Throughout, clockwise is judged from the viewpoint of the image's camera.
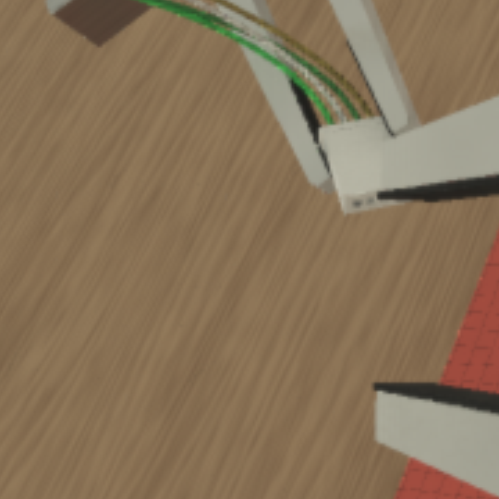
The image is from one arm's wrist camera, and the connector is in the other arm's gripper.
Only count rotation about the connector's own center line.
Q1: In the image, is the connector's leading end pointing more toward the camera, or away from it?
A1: Toward
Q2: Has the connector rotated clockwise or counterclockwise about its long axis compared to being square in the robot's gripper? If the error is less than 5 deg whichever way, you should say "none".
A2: Clockwise
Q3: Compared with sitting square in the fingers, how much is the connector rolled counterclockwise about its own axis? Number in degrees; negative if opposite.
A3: -32
